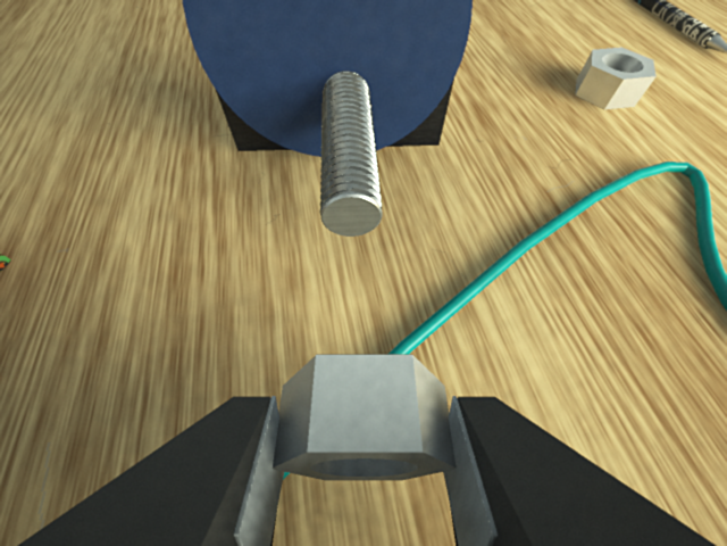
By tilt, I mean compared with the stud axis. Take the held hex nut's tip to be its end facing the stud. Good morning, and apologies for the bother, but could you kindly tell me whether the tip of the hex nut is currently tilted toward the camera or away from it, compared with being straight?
Away
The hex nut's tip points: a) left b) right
b
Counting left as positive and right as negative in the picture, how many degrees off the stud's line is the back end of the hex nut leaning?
3°
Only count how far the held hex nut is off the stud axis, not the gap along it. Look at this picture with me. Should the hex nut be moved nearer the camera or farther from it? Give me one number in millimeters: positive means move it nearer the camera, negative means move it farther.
-0.8 mm
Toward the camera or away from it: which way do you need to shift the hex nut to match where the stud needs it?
Away
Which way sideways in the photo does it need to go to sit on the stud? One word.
left
